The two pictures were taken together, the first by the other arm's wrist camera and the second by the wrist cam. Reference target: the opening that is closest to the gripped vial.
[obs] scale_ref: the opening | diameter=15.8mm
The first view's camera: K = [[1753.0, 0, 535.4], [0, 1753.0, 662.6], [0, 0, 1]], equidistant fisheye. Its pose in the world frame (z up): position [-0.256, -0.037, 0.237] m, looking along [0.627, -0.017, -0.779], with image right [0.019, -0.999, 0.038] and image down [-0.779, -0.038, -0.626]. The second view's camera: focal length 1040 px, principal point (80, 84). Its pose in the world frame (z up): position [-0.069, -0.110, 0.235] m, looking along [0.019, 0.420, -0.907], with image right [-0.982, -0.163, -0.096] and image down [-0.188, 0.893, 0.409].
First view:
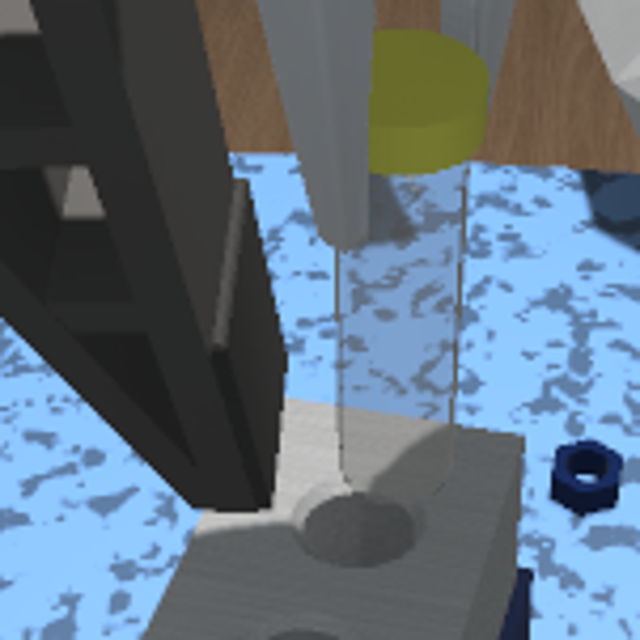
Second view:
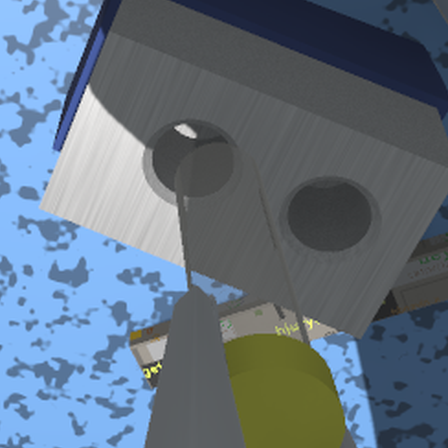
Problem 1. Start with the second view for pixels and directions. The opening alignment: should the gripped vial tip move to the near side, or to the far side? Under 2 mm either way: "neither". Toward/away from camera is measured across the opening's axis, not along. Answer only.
Far side
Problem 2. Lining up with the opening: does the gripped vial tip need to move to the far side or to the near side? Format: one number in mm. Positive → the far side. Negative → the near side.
5.2
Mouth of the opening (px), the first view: (358, 520)
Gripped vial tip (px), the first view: (395, 465)
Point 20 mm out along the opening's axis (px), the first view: (355, 409)
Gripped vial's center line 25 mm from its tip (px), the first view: (398, 331)
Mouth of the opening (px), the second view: (192, 165)
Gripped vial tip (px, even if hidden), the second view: (217, 178)
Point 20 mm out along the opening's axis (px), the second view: (184, 217)
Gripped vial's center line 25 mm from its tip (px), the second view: (233, 255)
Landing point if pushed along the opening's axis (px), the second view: (220, 144)
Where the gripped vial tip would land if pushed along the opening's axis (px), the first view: (396, 543)
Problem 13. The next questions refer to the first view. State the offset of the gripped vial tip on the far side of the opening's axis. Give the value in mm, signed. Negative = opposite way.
-4.7
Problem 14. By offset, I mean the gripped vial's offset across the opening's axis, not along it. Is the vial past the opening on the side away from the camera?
No
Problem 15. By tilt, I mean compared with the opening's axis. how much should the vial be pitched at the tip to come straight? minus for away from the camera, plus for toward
+8°
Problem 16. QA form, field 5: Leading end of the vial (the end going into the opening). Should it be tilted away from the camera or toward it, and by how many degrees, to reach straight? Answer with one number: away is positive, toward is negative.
-8°
